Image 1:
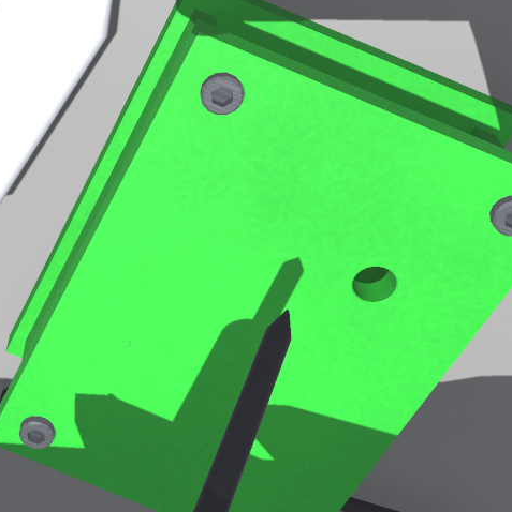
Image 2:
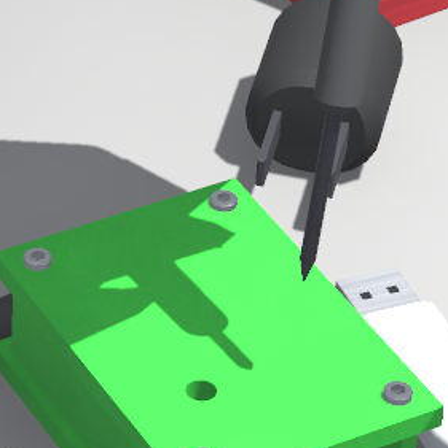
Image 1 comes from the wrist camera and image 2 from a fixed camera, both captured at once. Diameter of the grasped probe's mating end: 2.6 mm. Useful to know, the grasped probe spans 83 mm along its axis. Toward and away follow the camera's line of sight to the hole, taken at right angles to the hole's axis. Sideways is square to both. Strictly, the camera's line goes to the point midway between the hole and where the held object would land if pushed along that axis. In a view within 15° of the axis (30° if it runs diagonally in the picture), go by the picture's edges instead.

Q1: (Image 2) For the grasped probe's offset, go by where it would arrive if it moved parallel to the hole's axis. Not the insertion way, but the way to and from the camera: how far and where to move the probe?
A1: 6.2 mm closer to the camera
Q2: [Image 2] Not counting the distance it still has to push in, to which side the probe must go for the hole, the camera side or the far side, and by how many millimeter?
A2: To the camera side, 6.2 mm.
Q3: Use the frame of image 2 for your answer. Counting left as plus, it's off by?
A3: -15.0 mm
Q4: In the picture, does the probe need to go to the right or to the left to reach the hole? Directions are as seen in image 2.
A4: It needs to go to the left.
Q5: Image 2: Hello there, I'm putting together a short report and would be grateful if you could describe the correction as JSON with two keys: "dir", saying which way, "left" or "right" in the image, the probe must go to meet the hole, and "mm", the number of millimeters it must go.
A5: {"dir": "left", "mm": 15.0}
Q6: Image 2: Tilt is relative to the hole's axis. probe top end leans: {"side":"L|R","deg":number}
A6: {"side":"R","deg":5}
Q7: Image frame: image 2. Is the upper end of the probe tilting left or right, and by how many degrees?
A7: Right, 5 degrees
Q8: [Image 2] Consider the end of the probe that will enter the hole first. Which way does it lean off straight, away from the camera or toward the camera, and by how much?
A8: Toward the camera, 20°
